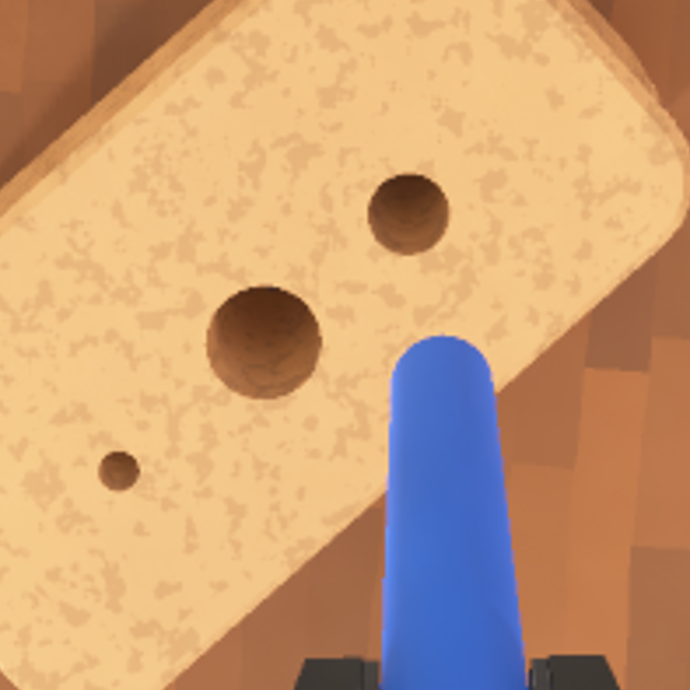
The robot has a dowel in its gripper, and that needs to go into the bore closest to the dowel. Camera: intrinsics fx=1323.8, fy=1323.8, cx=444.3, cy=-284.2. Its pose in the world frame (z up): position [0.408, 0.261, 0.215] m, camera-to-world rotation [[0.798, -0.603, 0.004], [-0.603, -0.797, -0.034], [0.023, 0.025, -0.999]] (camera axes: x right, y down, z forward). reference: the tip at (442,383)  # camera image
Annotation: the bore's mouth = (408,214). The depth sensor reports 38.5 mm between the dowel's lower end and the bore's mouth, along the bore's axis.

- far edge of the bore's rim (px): (409,255)
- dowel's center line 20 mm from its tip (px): (446,497)
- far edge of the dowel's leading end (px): (442,429)
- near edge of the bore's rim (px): (408,173)
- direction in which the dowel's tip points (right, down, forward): [-0.02, -0.02, 1.00]
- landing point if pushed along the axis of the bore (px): (436,233)
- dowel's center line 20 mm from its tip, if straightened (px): (446,498)
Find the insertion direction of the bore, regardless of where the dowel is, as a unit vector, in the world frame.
[0.00, 0.00, -1.00]
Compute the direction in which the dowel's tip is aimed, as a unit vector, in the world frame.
[0.00, -0.01, -1.00]
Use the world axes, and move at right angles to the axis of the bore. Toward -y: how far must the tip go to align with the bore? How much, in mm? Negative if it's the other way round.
-4
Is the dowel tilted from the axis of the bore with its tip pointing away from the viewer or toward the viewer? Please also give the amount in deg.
0°
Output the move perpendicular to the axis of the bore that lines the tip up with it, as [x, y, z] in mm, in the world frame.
[-1.3, 4.4, 0.0]
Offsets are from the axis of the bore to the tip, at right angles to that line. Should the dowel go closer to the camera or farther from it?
Closer
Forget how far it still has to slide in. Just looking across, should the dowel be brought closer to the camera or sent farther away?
closer
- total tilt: 0°
